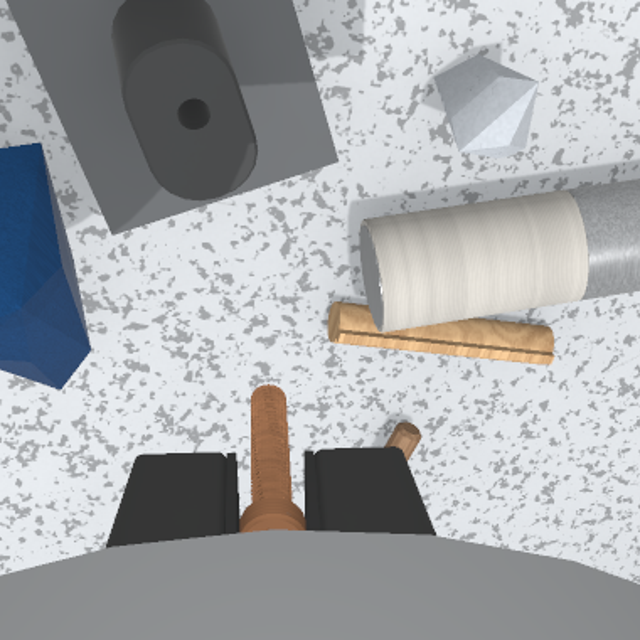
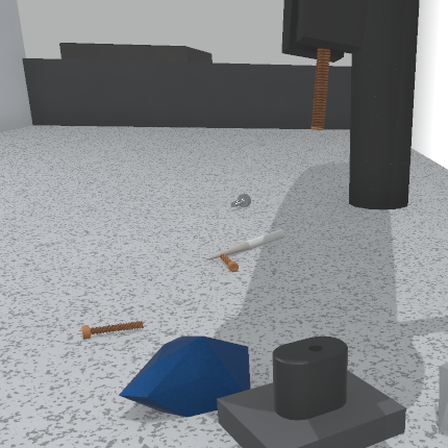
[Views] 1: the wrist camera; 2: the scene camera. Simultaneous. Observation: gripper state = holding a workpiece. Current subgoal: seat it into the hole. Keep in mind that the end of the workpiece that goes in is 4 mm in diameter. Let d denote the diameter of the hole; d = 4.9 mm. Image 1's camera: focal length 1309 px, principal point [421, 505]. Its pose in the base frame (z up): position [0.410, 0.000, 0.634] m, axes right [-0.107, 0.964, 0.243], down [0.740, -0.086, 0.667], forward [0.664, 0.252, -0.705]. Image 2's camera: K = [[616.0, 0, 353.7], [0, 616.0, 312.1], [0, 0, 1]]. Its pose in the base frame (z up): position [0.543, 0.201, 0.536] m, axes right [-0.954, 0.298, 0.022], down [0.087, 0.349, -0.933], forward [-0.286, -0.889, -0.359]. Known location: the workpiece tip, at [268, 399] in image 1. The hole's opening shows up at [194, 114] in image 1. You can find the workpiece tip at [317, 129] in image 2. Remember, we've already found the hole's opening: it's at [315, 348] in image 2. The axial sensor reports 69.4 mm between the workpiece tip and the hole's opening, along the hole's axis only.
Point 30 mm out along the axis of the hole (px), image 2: [315, 260]
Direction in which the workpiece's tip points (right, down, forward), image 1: [-0.11, -0.58, 0.81]
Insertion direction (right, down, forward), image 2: [-0.02, 0.93, 0.36]
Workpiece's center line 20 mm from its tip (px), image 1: [272, 504]
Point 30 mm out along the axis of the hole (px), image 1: [221, 219]
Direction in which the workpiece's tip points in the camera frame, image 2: [-0.10, 0.98, 0.19]
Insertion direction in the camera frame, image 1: [-0.24, -0.67, 0.70]

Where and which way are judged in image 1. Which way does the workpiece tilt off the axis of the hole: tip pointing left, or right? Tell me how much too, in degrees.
Right, 6 degrees
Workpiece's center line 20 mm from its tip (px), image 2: [323, 56]

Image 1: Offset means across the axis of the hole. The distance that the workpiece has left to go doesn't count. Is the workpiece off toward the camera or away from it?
toward

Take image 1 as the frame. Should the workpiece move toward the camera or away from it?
away
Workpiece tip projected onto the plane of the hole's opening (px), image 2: [317, 347]

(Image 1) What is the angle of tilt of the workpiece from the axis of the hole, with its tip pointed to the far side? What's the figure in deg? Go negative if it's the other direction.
9

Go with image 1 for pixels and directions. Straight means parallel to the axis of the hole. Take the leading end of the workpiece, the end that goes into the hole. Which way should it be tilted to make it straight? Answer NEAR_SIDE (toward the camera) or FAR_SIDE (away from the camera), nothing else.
NEAR_SIDE
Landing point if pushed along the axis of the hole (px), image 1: [192, 110]

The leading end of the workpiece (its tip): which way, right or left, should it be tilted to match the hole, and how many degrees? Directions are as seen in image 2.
Right, 5°
